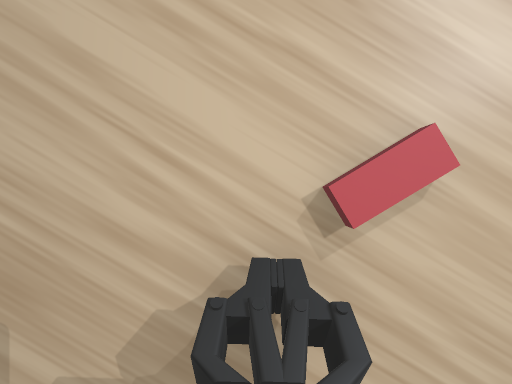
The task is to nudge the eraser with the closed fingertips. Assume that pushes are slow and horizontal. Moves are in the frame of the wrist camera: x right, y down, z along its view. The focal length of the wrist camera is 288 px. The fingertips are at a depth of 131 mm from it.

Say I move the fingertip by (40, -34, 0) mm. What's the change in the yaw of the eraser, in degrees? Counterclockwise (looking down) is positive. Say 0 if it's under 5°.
0

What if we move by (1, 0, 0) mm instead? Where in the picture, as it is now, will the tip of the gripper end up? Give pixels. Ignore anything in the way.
(276, 272)

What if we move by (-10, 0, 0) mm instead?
(251, 272)
